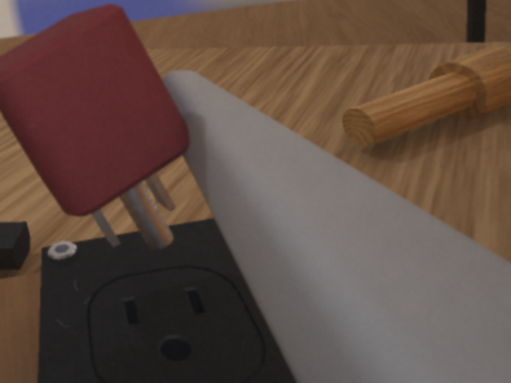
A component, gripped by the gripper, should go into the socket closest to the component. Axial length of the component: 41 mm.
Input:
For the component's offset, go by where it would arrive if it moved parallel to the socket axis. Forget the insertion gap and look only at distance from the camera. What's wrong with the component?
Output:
Too far from the camera.
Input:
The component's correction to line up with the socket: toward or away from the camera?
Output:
Toward
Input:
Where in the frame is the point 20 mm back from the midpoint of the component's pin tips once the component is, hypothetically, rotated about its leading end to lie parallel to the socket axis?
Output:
[133, 133]
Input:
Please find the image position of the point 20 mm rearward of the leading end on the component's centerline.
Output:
[97, 142]
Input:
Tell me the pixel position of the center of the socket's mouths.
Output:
[168, 323]
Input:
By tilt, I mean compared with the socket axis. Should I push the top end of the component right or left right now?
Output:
Right
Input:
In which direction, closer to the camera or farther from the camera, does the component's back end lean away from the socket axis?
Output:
farther
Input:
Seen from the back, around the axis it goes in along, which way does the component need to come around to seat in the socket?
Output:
Clockwise
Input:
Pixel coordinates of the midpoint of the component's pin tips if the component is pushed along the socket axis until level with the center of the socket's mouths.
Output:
[163, 308]
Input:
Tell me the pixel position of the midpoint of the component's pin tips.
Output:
[149, 232]
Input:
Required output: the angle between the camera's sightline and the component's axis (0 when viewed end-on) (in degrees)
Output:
63
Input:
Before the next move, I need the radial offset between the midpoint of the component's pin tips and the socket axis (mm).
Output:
4.2
